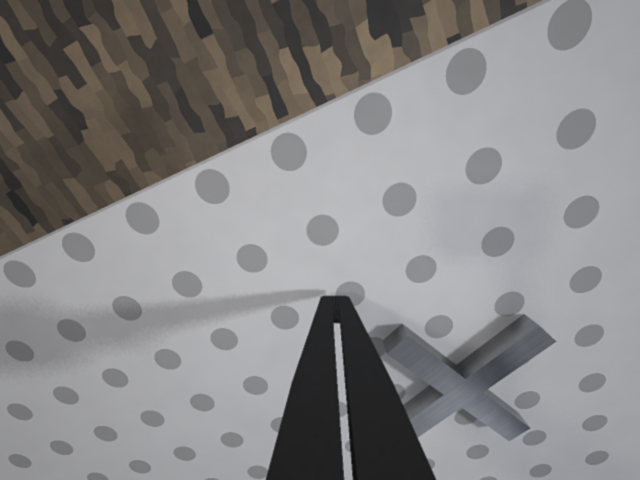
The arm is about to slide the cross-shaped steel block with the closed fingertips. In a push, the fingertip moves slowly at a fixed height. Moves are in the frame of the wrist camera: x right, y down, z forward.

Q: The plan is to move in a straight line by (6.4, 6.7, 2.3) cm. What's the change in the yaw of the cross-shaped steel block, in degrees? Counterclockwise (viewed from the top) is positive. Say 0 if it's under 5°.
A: 7
